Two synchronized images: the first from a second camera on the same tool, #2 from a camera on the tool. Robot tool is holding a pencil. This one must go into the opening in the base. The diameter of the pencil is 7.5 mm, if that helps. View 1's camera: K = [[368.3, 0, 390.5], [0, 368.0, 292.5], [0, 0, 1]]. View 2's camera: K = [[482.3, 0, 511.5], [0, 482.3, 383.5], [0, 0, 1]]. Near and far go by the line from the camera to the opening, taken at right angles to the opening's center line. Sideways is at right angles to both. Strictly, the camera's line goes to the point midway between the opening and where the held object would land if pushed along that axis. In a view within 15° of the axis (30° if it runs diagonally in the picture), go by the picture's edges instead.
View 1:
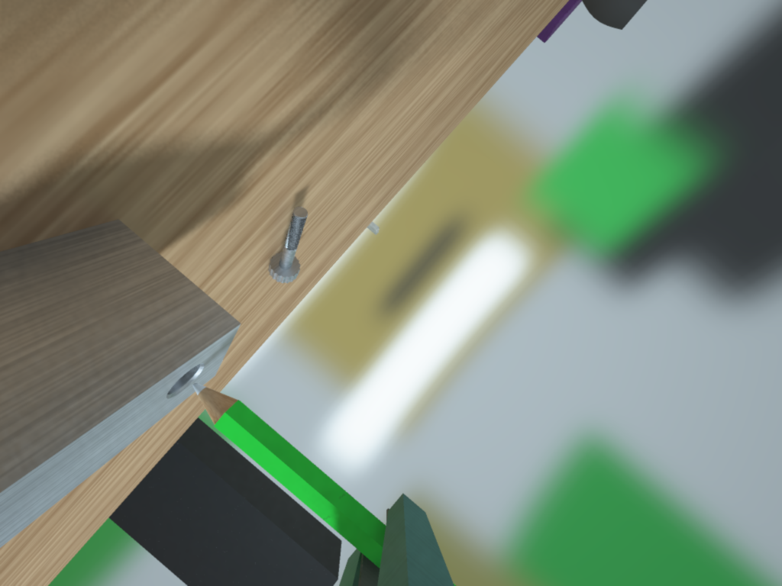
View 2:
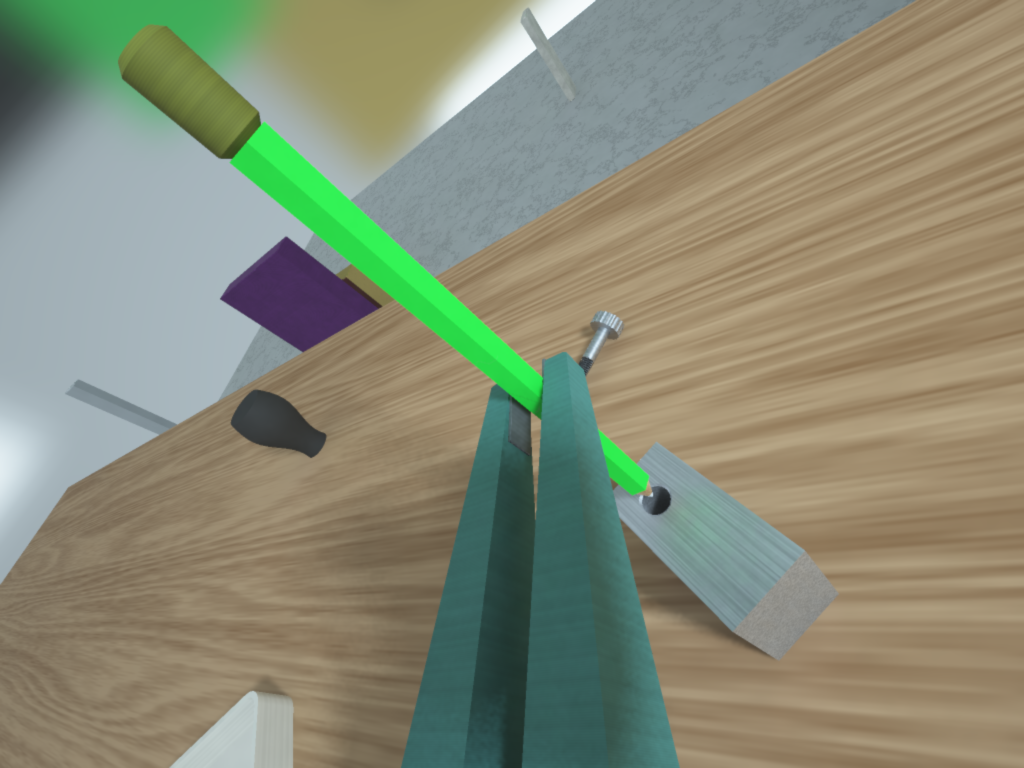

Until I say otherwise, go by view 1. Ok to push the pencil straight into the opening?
Yes. It's lined up and straight, so push it straight in.
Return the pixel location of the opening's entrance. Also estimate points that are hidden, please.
(186,380)
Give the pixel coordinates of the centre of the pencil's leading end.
(193,384)
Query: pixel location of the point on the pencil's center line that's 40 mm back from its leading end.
(339,509)
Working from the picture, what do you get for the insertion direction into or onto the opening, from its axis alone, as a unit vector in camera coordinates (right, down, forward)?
[-0.76, -0.65, 0.01]
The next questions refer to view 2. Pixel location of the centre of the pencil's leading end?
(651,495)
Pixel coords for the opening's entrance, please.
(655,499)
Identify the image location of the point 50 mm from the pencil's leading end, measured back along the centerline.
(544,401)
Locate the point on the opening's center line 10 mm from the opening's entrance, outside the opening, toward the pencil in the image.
(638,484)
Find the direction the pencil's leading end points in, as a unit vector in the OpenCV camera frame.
[0.61, 0.52, 0.60]
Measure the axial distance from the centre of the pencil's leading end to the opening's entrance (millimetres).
1.5 mm
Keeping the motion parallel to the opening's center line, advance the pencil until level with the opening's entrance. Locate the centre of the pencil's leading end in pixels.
(654,497)
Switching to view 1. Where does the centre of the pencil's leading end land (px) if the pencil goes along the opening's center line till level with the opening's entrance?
(188,379)
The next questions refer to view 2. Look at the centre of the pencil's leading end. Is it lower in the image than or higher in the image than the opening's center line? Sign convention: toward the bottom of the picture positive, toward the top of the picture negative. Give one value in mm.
-0.2
